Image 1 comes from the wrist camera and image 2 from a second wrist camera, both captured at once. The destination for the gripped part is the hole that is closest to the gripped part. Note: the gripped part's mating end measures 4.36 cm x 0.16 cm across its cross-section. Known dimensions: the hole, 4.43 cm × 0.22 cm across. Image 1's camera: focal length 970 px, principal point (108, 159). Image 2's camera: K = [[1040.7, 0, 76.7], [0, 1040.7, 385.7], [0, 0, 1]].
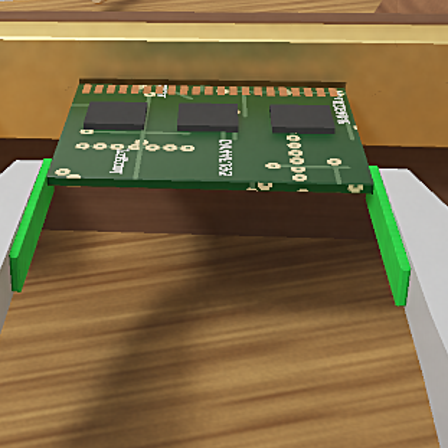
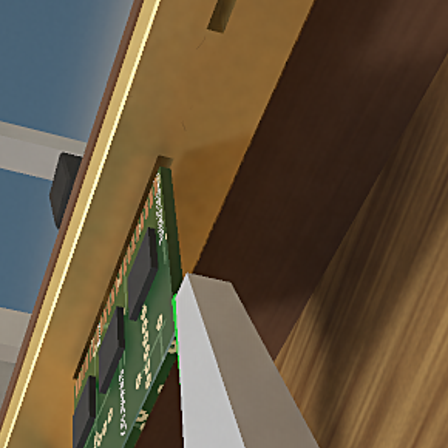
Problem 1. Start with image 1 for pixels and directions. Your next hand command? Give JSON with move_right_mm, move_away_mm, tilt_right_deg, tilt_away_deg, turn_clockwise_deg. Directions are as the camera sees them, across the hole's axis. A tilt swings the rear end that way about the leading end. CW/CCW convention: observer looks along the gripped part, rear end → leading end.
{"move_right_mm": 0.2, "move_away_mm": 0.0, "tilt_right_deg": 0, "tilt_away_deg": 0, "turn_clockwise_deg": 0}
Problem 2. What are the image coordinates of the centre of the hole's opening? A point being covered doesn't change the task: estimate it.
(210, 86)
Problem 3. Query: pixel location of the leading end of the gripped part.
(209, 90)
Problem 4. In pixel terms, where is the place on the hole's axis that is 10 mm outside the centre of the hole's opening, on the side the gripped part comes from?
(210, 109)
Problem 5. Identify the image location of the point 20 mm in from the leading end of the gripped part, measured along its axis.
(208, 140)
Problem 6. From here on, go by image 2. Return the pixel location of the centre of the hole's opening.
(118, 279)
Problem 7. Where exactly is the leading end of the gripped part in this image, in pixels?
(118, 287)
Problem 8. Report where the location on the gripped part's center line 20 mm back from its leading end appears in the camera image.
(121, 379)
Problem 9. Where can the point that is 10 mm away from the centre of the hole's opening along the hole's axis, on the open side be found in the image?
(120, 322)
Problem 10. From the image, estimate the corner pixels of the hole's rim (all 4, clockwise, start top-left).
(158, 154), (173, 158), (85, 381), (72, 378)
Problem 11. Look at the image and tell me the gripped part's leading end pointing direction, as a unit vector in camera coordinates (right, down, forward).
[0.00, -0.70, 0.72]
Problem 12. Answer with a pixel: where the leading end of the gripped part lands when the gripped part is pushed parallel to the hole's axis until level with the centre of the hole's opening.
(117, 279)
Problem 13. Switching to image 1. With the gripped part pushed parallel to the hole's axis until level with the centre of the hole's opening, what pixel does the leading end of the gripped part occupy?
(209, 86)
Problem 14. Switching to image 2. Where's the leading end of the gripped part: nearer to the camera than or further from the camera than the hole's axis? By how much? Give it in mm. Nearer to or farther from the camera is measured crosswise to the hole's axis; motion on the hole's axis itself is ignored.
0.1 mm further
